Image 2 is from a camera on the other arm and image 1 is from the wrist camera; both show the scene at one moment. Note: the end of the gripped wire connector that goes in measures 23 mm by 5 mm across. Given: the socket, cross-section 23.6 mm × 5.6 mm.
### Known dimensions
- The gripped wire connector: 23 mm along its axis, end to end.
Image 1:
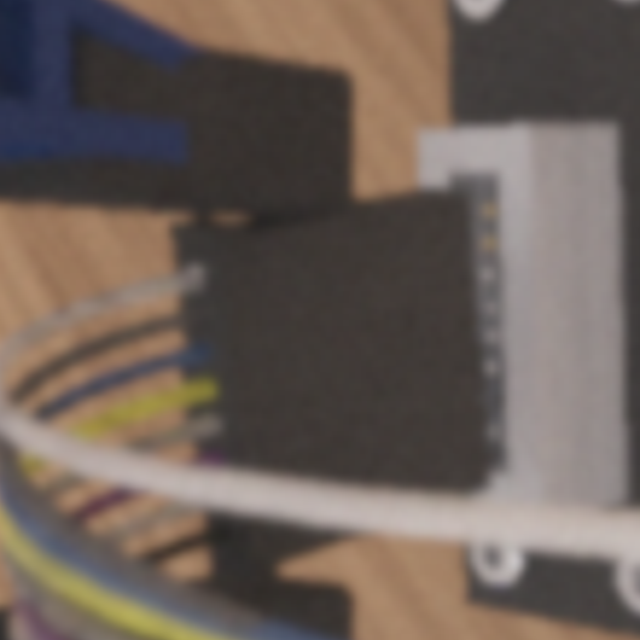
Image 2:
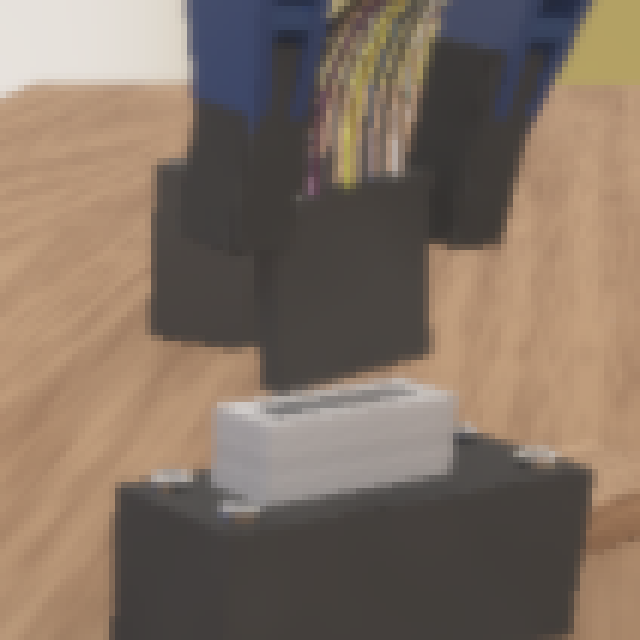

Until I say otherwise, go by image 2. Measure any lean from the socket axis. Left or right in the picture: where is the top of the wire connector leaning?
Left
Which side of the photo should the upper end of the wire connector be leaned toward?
The right.
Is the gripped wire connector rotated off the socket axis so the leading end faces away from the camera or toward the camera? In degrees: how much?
Away, 2.6°
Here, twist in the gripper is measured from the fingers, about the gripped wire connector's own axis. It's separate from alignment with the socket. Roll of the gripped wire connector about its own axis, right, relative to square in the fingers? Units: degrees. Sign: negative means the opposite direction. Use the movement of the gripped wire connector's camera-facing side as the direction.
-5.1
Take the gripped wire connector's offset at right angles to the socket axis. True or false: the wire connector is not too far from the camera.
True
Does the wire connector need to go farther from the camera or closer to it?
Farther from the camera, by 2.1 mm.
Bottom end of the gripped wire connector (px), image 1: x=461, y=337
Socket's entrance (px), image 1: x=477, y=322
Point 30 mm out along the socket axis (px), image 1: x=157, y=359
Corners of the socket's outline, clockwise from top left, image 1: x=447, y=172, x=499, y=170, x=508, y=475, x=457, y=469
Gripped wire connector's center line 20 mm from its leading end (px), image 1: x=248, y=396
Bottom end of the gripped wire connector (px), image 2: x=345, y=373
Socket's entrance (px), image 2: x=337, y=401
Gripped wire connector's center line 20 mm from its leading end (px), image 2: x=340, y=212
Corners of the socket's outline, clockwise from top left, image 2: x=251, y=408, x=395, y=385, x=422, y=393, x=276, y=416
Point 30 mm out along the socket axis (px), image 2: x=357, y=155
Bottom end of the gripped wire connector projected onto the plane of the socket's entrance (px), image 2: x=342, y=404
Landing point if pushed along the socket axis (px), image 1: x=497, y=333
